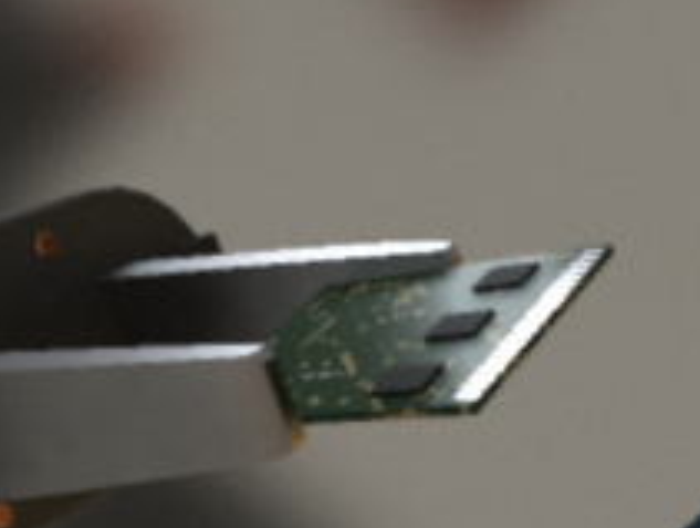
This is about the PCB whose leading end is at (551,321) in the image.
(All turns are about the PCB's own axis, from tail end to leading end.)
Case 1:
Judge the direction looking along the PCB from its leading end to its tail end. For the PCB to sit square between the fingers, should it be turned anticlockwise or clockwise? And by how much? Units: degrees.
Clockwise, 10°
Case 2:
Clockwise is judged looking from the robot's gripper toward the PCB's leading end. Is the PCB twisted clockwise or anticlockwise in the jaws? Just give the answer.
Clockwise
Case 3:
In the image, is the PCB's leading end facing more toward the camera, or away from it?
Toward
